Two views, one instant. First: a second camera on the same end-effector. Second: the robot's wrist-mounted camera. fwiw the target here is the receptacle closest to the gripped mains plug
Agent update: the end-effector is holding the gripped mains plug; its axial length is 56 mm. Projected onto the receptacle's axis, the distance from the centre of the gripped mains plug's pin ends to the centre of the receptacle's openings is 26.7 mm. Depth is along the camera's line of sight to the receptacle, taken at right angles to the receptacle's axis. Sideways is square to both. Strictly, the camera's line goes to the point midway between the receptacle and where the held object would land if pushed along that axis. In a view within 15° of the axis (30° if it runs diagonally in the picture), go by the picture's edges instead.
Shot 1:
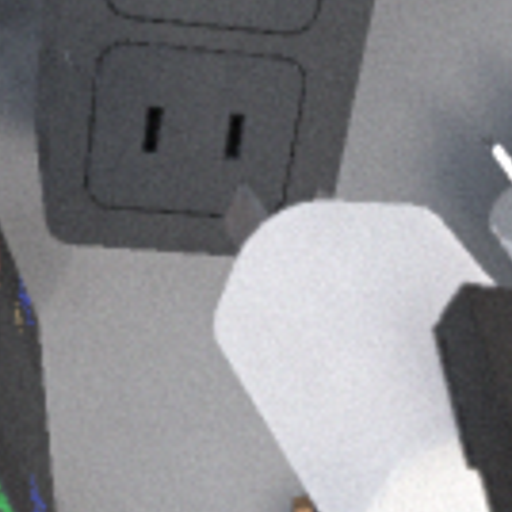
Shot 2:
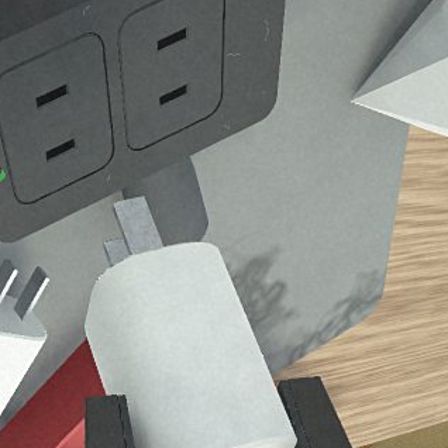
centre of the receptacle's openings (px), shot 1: (194, 134)
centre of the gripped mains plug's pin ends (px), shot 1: (274, 206)
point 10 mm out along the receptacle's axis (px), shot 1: (203, 156)
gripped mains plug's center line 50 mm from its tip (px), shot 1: (457, 462)
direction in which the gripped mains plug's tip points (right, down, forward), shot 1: [-0.36, -0.71, 0.61]
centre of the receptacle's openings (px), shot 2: (57, 124)
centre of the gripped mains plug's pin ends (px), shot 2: (122, 220)
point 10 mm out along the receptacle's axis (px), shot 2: (80, 147)
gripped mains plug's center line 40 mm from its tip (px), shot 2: (188, 397)
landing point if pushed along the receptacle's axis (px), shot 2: (59, 155)
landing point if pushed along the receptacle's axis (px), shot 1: (240, 142)

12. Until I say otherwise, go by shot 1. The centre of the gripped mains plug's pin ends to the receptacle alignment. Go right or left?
left

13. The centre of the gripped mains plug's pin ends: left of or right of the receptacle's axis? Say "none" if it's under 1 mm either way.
right

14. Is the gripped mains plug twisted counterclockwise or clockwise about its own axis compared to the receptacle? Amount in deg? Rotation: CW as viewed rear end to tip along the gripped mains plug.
clockwise, 7°

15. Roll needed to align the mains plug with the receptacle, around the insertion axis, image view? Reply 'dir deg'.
ccw 7

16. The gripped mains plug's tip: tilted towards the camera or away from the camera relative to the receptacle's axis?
towards

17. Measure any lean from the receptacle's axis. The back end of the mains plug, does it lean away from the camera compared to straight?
Yes

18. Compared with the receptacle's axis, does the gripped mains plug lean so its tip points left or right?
left

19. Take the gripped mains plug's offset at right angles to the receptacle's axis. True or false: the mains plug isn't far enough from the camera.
False
